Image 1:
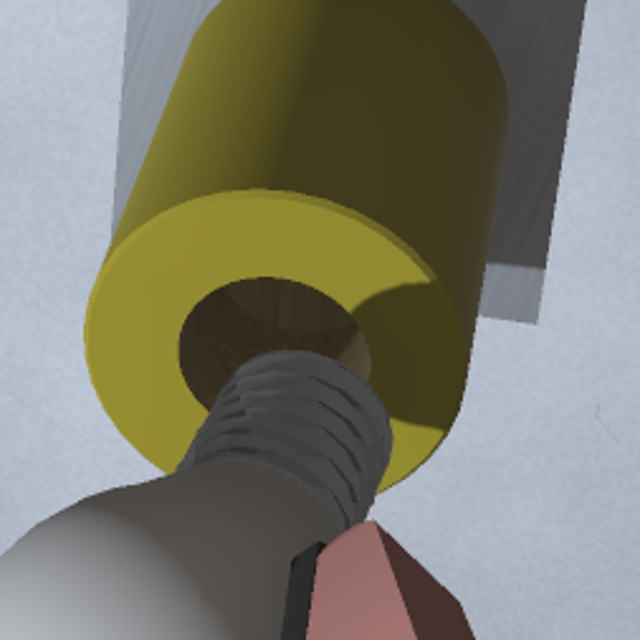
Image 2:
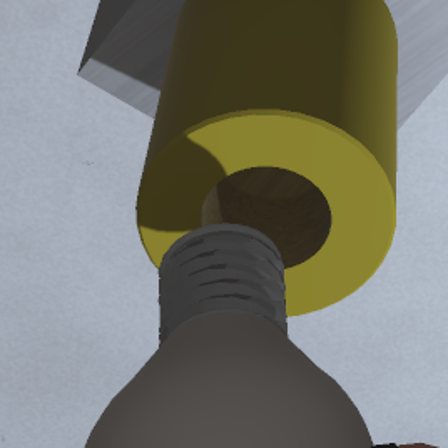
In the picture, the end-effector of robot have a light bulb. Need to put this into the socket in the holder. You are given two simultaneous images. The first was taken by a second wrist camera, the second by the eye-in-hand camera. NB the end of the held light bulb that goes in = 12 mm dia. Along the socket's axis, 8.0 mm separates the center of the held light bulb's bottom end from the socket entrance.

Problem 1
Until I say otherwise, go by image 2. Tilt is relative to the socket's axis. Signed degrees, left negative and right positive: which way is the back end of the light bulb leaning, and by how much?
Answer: +7°
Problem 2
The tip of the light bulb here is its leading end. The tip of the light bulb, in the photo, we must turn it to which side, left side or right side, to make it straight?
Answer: right
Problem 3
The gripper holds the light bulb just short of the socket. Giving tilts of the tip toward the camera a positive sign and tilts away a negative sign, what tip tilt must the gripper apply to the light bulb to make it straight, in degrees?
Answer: -4°
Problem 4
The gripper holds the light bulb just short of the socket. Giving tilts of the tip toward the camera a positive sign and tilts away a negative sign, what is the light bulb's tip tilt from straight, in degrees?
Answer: +4°
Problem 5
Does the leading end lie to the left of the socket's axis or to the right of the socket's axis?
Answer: left
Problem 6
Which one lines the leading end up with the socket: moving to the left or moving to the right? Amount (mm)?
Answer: right, 4 mm
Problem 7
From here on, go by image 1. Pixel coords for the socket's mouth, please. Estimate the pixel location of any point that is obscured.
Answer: [273, 358]
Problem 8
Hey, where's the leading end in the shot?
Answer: [306, 423]
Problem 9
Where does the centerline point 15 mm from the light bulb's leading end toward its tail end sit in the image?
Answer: [231, 577]
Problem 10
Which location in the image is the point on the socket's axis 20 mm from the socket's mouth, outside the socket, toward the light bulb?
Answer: [217, 562]
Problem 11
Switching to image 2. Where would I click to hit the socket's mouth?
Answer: [266, 219]
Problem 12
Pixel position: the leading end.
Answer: [221, 266]
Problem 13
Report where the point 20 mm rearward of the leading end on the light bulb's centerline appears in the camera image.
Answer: [226, 431]
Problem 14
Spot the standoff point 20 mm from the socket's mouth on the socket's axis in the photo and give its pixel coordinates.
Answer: [250, 358]
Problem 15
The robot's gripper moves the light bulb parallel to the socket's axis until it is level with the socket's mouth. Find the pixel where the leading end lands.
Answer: [229, 214]
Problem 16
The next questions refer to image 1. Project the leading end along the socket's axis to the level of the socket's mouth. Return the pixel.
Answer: [325, 347]
